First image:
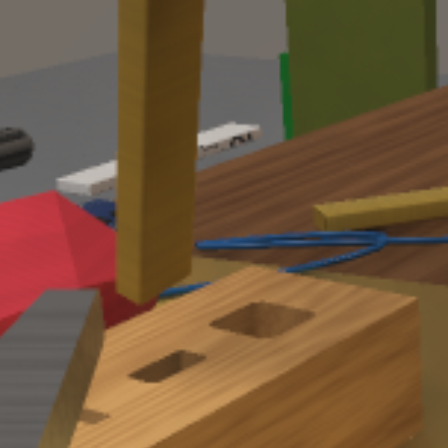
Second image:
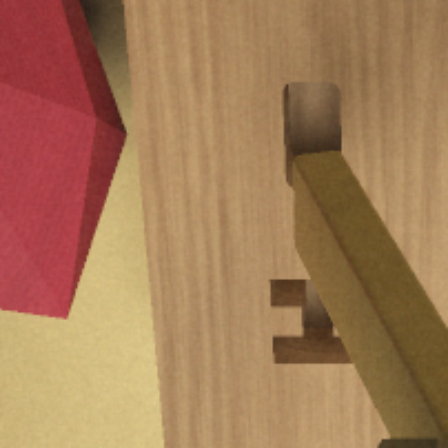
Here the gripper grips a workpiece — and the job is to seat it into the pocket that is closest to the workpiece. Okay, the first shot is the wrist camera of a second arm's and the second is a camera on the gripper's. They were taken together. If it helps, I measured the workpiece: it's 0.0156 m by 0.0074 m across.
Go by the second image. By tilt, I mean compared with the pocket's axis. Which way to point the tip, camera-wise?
Away from the camera.
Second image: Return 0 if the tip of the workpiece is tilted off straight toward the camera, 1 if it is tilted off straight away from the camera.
0
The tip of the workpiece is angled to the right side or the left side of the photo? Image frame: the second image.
It is angled to the left side.
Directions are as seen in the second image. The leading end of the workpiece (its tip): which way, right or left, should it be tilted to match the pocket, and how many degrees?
Right, 18°
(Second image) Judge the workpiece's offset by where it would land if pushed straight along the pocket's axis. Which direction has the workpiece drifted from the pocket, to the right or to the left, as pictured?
It has drifted to the right.
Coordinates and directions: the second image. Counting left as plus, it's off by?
-2.1 mm
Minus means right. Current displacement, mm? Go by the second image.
-2.1 mm
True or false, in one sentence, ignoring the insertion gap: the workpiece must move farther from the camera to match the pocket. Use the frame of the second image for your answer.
False, it must not move farther from the camera.
